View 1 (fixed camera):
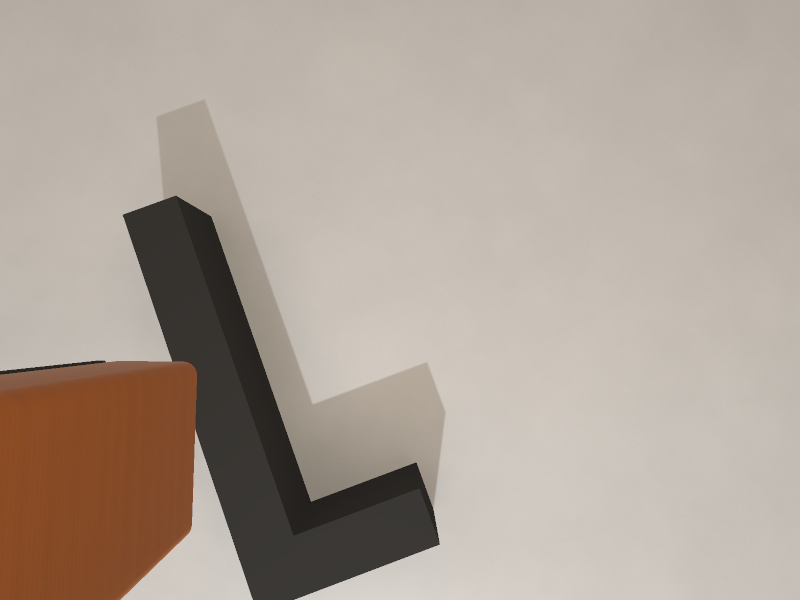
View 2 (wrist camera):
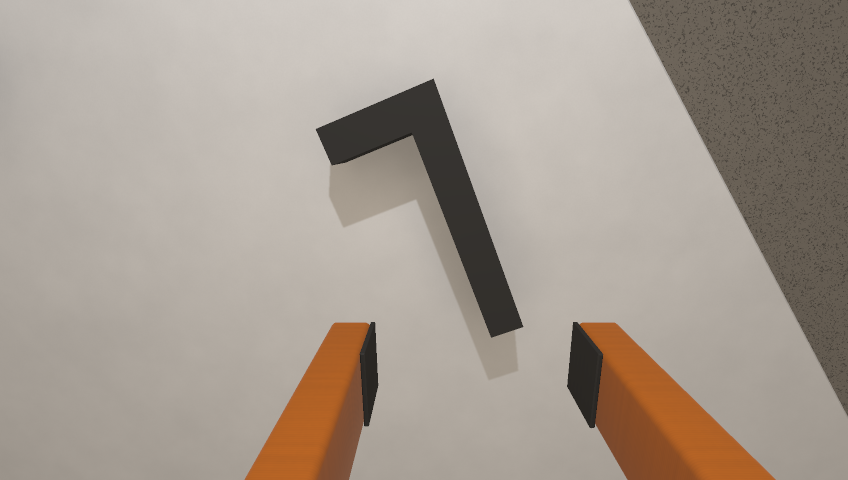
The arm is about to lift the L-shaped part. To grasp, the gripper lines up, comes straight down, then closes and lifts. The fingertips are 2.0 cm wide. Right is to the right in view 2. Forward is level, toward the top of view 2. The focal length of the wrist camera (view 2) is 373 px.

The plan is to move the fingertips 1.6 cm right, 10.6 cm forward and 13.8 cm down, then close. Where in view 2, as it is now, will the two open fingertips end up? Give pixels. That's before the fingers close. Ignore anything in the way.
(435, 52) and (528, 50)

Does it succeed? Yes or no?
No

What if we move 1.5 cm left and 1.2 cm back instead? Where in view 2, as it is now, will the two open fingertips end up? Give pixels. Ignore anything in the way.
(324, 390) and (509, 391)

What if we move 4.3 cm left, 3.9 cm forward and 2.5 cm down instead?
(248, 197) and (413, 196)
